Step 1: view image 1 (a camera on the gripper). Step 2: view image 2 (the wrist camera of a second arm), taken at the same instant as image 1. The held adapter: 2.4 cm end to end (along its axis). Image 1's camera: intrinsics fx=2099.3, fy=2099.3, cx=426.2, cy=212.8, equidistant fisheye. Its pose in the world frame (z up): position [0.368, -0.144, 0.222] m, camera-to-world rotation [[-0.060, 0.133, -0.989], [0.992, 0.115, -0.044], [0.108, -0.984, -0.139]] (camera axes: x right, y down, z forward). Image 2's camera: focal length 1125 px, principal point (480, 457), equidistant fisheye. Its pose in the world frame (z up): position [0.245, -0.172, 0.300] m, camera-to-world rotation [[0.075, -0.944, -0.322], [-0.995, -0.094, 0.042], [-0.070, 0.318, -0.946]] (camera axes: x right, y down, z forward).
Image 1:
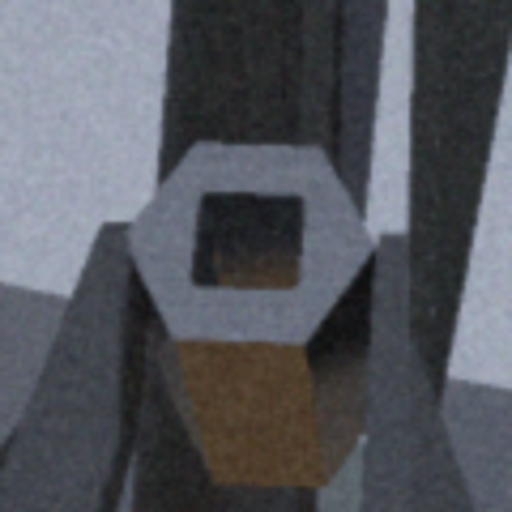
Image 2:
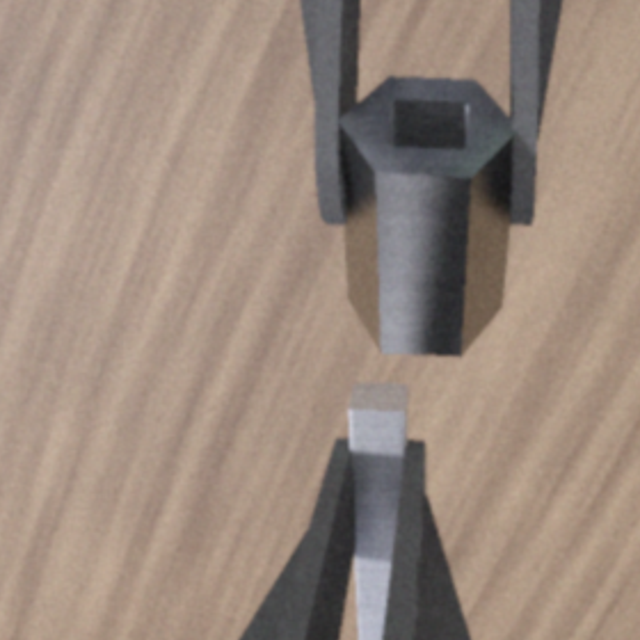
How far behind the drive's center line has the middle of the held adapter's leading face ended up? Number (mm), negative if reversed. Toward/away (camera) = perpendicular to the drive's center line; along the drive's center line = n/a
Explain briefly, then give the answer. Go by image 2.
Leading end at (425, 305), drive at (378, 396)
Gap along the axis ≈ 14.4 mm
Pushed straight on, it lands at (424, 426)
Its miss has a component of 29.8 px toward the viewer
Scale that way ≈ 4.58 px/mm
Offset = 29.8 / 4.58 = 6.5 mm
=> -6.5
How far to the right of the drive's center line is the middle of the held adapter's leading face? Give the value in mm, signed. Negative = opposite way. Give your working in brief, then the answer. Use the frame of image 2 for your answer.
Leading end at (425, 305), drive at (378, 396)
Gap along the axis ≈ 14.4 mm
Pushed straight on, it lands at (424, 426)
Its miss has a component of 45.4 px to the right
Scale that way ≈ 9.0 px/mm
Offset = 45.4 / 9.0 = 5.0 mm
=> 5.0
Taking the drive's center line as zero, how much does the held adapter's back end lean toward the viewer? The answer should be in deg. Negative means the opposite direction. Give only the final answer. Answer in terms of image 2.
23
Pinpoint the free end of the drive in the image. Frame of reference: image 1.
(358, 483)
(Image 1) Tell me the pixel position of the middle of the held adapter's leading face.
(277, 398)
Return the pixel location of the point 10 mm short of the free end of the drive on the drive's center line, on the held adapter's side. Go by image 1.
(353, 485)
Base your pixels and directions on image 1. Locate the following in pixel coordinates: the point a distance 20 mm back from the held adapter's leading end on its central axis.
(253, 269)
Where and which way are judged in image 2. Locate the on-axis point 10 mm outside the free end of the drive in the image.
(377, 317)
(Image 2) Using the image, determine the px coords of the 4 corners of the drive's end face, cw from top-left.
(353, 382), (408, 383), (405, 411), (348, 410)
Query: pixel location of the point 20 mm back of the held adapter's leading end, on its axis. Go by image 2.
(427, 156)
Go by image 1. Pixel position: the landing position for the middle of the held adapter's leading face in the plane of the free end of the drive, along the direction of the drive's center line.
(291, 402)
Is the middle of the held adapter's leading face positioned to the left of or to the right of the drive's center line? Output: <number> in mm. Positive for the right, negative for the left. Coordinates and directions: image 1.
-5.2
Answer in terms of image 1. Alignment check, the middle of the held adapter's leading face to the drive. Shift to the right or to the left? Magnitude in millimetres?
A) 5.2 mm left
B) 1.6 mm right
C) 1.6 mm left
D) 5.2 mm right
D
